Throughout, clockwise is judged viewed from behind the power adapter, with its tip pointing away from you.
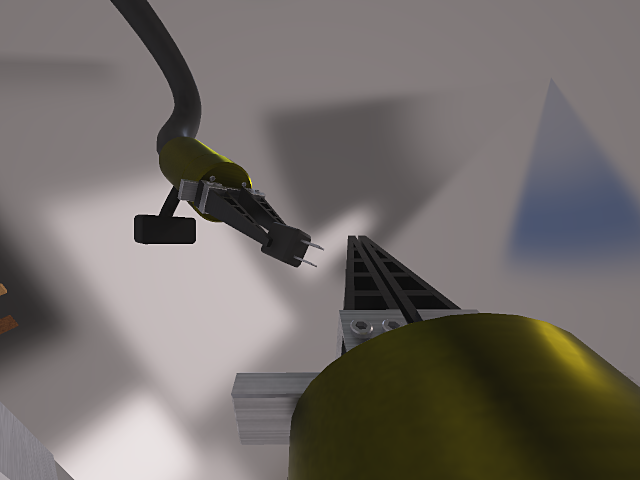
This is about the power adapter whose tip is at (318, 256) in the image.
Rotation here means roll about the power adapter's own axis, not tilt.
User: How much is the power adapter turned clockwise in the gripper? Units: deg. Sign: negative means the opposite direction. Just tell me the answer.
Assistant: -19.7
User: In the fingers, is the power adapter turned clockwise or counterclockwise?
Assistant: Counterclockwise
